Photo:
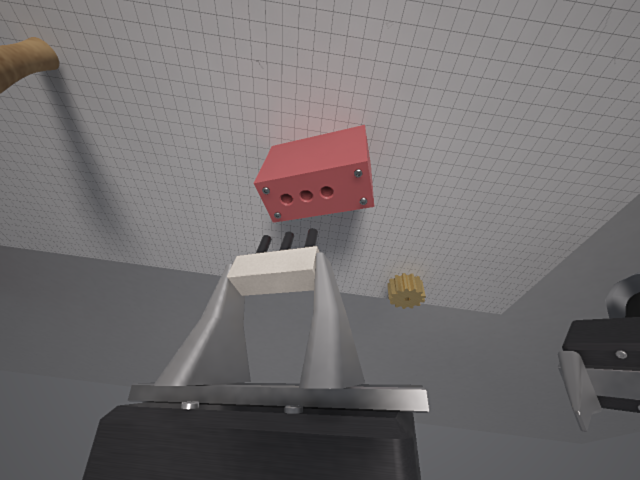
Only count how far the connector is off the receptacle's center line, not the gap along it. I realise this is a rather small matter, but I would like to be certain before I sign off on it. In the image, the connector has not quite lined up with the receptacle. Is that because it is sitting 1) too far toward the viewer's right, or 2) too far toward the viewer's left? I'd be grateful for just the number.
2
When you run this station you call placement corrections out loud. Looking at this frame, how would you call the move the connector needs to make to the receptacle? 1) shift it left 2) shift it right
2
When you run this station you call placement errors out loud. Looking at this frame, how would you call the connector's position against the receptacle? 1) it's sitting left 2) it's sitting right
1
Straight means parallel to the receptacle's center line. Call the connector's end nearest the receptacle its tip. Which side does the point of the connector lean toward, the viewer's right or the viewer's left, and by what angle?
The viewer's right, 2°
